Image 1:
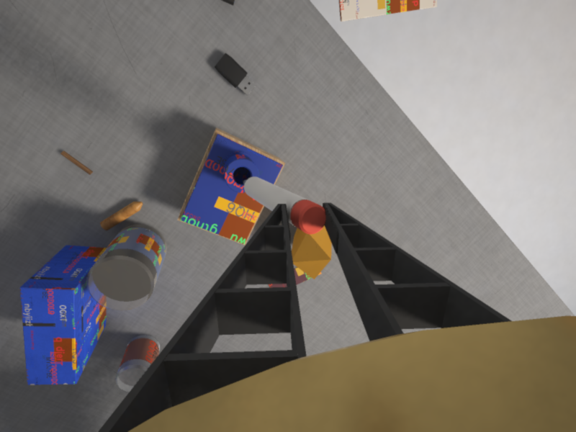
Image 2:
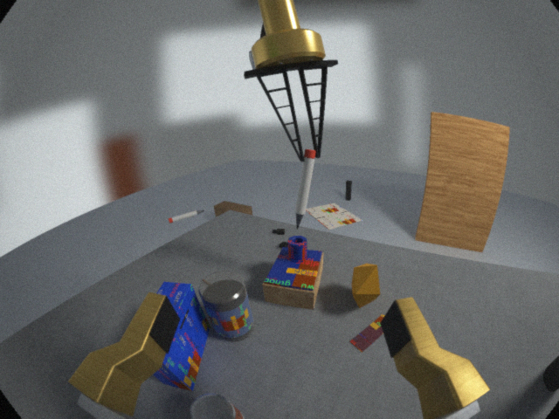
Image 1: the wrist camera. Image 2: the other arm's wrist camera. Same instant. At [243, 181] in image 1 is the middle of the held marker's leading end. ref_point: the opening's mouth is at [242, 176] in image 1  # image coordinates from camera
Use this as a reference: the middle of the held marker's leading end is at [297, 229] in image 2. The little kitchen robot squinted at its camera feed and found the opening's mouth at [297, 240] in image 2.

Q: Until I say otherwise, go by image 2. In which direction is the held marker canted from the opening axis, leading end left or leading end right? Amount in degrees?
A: left, 10.9°

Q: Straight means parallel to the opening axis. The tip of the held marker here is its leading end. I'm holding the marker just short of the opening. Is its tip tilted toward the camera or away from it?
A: Toward the camera.

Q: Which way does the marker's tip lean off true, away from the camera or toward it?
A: Toward
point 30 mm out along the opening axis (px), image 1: [245, 185]
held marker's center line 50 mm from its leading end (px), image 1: [268, 194]
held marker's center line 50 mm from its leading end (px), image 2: [303, 193]
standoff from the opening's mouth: 18 mm
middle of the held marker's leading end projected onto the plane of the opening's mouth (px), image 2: [297, 240]
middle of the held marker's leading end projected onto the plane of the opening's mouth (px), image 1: [242, 176]
